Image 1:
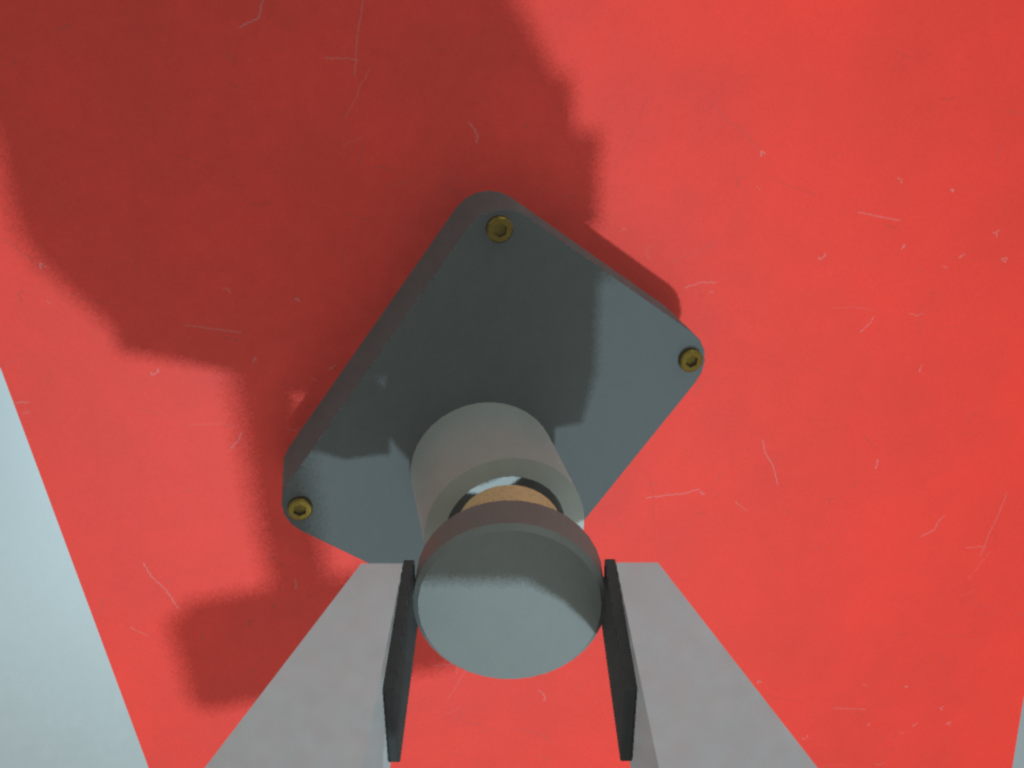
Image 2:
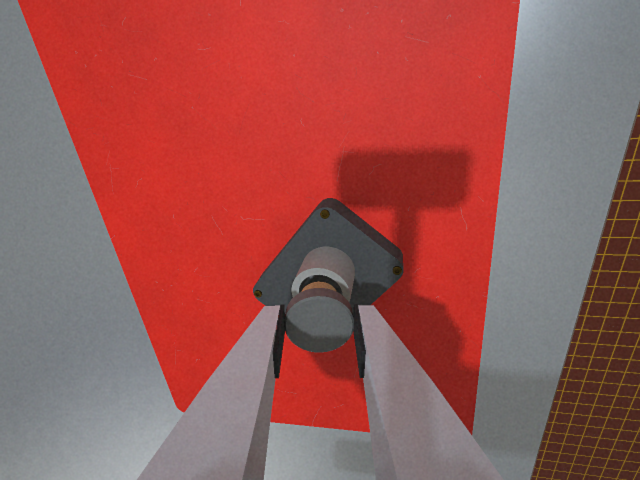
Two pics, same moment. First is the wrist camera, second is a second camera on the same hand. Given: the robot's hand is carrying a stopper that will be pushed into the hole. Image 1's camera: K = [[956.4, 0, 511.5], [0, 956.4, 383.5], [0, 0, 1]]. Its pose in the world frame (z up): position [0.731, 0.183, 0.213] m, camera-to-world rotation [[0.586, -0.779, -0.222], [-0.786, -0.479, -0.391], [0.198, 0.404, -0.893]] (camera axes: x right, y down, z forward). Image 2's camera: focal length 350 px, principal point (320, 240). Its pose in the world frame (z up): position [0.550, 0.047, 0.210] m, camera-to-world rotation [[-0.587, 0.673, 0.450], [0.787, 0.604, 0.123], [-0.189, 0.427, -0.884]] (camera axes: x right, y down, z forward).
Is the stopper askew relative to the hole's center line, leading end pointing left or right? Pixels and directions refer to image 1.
Right
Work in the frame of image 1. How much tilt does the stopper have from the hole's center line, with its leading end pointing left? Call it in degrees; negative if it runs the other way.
-11
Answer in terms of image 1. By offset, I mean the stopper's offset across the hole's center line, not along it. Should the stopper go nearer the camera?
No
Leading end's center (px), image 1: (509, 530)
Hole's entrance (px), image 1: (505, 530)
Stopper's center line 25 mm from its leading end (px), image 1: (509, 606)
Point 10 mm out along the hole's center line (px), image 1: (514, 557)
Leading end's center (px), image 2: (319, 298)
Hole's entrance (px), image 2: (320, 294)
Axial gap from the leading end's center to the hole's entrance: 2.3 mm
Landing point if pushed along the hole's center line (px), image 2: (319, 295)
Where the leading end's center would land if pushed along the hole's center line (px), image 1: (507, 524)
